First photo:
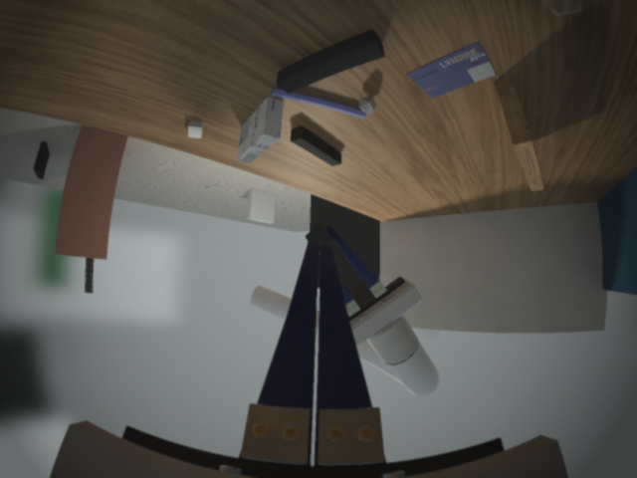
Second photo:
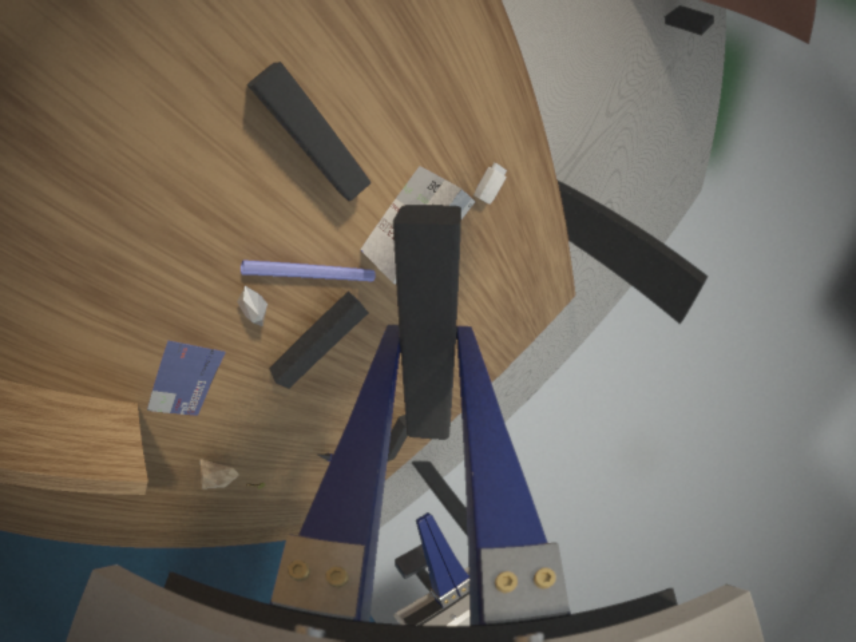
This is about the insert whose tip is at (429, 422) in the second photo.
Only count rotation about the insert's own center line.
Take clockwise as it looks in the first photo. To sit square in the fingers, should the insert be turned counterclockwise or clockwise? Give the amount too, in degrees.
clockwise, 5°
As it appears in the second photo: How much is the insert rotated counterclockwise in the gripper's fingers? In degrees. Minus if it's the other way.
-5
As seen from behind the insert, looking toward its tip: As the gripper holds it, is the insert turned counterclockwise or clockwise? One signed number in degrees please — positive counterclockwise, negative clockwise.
-5
